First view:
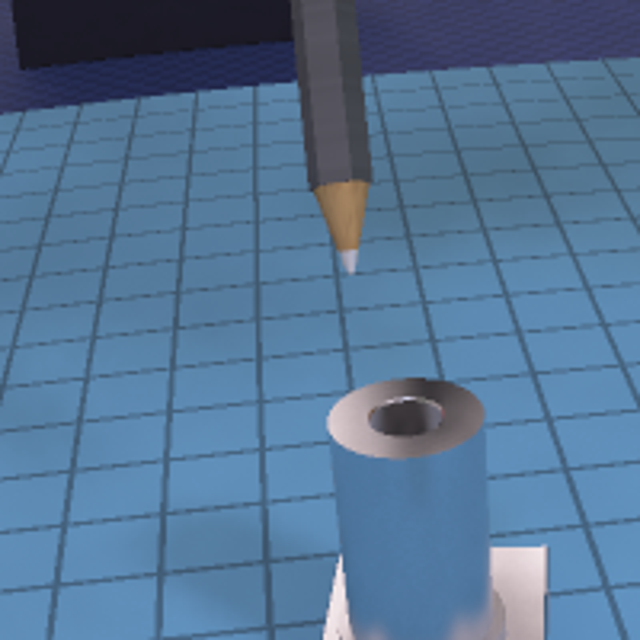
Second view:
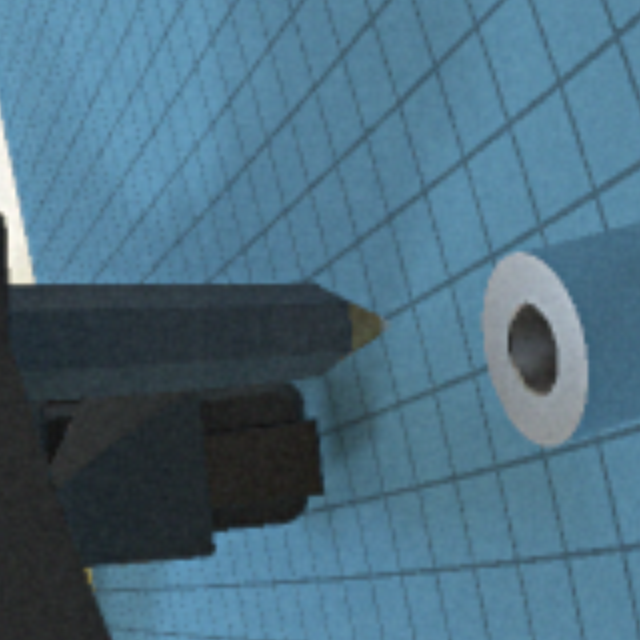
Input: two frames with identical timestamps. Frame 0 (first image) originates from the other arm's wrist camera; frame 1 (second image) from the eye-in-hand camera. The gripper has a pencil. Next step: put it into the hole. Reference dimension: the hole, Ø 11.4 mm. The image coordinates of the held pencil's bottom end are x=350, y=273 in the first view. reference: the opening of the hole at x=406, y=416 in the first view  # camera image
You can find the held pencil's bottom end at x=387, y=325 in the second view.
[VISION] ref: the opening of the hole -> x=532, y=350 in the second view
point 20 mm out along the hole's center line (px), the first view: x=398, y=301
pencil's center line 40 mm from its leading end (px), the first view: x=324, y=22
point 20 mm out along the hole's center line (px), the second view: x=393, y=386
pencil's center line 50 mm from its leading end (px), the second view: x=69, y=341
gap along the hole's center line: 2.21 cm
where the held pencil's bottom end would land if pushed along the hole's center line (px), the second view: x=545, y=286
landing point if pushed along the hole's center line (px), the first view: x=360, y=399
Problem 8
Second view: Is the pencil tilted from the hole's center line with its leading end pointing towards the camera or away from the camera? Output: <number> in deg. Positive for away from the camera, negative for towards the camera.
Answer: +32
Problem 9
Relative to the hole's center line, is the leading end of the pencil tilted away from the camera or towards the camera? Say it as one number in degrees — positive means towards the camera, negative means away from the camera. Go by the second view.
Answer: -32
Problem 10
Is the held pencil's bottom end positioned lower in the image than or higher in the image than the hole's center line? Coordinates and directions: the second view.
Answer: higher
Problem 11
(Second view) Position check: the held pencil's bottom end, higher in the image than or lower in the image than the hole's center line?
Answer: higher
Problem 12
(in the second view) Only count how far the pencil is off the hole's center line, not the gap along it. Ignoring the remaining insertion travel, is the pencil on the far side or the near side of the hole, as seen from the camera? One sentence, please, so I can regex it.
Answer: It is on the near side.
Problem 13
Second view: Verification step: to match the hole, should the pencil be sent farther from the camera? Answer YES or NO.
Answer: YES
